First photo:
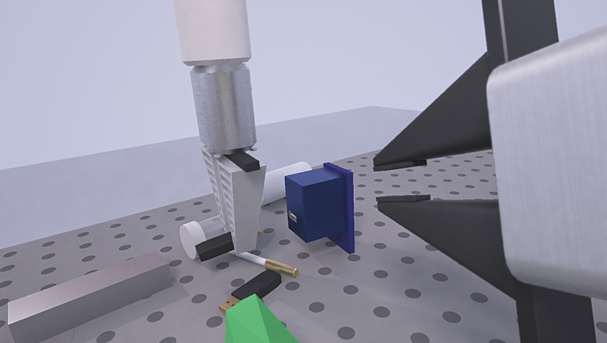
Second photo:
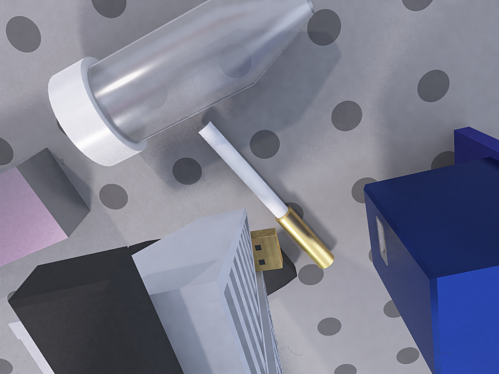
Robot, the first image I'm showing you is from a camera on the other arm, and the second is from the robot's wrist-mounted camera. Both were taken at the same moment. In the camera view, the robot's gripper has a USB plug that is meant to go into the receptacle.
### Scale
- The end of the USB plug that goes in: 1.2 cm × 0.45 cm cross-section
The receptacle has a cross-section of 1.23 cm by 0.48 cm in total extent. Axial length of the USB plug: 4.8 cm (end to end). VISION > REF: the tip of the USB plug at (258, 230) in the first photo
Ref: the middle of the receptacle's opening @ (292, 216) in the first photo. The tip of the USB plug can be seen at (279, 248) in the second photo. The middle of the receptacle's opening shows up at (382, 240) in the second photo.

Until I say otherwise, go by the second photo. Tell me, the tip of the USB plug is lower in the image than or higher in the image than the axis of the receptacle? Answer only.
Higher
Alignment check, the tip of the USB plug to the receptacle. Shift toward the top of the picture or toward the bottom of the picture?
Down
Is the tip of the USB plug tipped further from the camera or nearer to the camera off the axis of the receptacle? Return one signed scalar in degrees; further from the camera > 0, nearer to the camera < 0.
-5
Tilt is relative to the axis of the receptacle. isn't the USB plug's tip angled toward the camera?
yes
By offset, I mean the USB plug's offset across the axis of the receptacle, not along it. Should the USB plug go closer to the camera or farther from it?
Closer
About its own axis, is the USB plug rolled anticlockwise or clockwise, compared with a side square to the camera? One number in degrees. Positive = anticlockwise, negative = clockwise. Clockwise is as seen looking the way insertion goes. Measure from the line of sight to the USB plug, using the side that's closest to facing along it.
-34
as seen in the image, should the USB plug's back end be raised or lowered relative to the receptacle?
it should be lowered.
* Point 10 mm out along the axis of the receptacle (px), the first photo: (281, 220)
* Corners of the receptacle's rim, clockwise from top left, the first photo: (289, 211), (295, 216), (296, 222), (289, 217)
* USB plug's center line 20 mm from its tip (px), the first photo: (234, 239)
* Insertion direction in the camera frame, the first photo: [0.88, -0.20, 0.43]
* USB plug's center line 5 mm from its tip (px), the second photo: (262, 250)
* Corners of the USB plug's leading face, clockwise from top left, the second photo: (275, 227), (282, 259), (282, 268), (274, 235)
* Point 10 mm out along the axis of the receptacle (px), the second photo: (347, 248)
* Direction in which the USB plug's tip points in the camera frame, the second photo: [0.97, -0.17, -0.18]
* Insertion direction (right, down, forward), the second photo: [0.97, -0.22, -0.08]
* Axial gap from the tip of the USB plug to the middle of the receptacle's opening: 29.3 mm
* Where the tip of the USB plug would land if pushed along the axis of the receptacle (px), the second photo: (376, 227)
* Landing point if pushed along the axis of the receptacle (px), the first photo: (291, 220)
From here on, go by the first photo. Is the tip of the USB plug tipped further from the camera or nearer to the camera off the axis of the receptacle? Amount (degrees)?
3° nearer
